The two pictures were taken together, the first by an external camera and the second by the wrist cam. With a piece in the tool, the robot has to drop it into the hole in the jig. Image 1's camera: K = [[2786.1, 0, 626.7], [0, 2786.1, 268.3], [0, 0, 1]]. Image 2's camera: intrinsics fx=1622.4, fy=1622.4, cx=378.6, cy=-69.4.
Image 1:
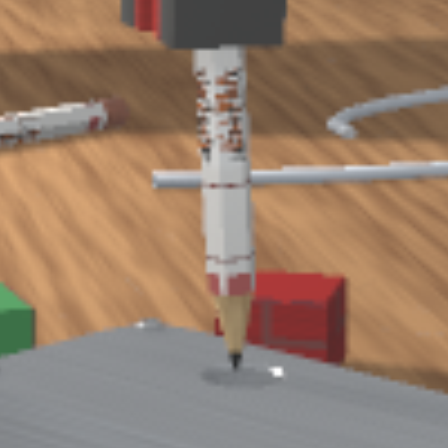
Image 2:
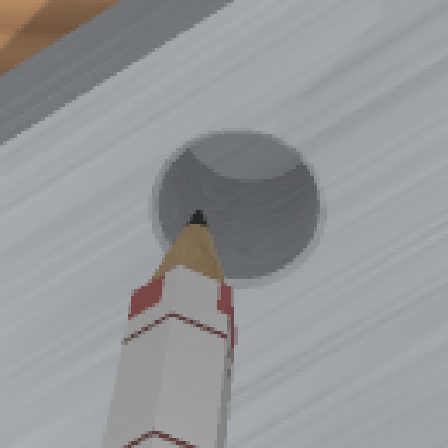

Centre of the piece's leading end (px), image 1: x=236, y=369
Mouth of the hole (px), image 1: x=243, y=375
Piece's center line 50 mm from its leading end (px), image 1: x=222, y=97
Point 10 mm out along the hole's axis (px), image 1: x=243, y=321
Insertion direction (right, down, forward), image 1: [-0.04, 0.97, 0.24]
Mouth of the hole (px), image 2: x=238, y=210
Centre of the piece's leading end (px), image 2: x=198, y=214
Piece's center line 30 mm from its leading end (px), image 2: x=166, y=438
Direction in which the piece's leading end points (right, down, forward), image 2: [-0.03, -0.36, 0.93]
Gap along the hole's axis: 0 mm
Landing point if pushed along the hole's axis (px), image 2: x=199, y=213
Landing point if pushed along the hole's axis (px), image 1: x=236, y=370

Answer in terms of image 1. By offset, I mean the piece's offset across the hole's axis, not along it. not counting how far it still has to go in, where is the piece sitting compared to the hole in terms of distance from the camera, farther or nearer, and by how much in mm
farther, 3 mm

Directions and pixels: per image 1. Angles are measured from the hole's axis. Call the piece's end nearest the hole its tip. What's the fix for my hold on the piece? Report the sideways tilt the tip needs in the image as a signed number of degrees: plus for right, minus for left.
-4°

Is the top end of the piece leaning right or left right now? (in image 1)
Left

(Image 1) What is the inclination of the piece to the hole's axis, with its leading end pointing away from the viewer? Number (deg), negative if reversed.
1

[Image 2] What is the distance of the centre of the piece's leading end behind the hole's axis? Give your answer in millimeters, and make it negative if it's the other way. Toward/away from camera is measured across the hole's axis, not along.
1

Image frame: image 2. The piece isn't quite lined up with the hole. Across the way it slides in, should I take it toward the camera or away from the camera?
toward
